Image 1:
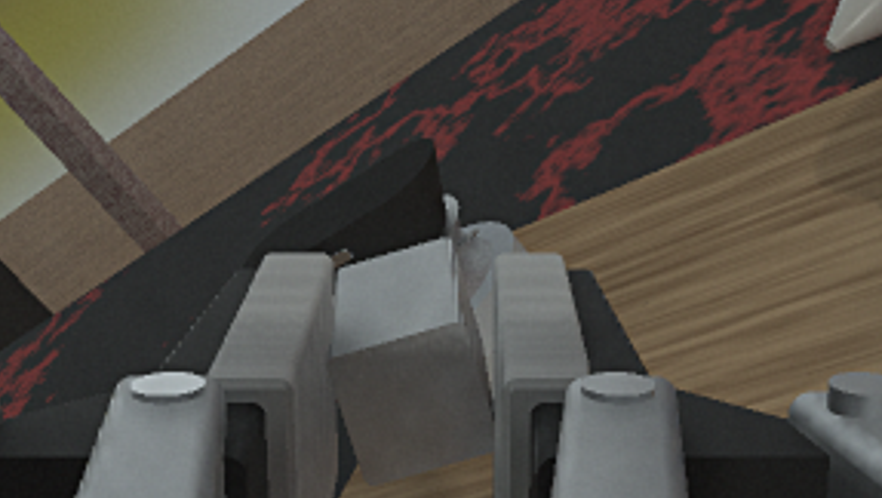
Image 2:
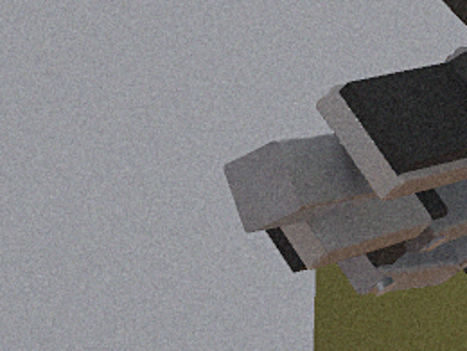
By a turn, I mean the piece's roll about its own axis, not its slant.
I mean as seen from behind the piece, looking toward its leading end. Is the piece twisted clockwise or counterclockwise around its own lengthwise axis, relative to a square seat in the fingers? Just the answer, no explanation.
Counterclockwise
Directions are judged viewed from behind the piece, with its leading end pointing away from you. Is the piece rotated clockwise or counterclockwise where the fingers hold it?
Counterclockwise
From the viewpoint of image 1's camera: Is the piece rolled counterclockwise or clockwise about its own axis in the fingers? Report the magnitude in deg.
16 degrees counterclockwise
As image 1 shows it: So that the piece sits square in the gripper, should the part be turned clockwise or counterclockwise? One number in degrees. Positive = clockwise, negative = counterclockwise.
+16
